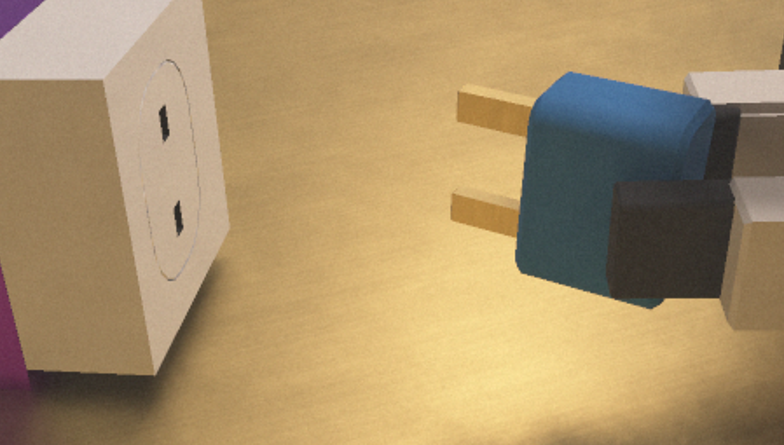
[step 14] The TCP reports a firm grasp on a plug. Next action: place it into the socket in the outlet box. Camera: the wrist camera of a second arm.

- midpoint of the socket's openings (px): (171, 172)
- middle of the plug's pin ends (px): (457, 153)
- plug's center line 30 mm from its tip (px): (599, 188)
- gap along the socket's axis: 60.7 mm
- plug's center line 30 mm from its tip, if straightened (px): (610, 155)
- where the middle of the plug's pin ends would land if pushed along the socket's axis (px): (167, 150)
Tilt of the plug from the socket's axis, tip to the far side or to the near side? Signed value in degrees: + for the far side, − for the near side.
17
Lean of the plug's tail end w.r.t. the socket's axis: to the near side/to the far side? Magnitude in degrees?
near side, 17 degrees
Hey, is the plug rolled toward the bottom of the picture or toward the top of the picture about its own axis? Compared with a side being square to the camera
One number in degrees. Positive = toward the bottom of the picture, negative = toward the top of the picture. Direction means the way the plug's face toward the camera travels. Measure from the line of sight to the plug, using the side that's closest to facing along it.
28
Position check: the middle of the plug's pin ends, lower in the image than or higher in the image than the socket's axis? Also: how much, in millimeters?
higher, 4.5 mm
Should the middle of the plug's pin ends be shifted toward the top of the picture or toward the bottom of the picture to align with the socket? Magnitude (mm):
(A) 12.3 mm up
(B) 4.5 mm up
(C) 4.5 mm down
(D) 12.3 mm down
C
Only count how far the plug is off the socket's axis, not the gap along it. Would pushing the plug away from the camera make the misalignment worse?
No
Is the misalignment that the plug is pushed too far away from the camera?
No
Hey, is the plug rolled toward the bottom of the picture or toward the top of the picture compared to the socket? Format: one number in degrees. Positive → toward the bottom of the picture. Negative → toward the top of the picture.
1
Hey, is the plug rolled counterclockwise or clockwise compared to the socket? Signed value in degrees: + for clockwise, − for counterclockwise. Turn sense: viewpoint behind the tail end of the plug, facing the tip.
-1
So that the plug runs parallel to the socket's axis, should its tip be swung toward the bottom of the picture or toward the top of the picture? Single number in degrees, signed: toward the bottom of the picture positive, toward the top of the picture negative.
12
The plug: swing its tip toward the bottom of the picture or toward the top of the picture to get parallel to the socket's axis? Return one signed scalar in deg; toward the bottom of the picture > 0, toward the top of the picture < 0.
12
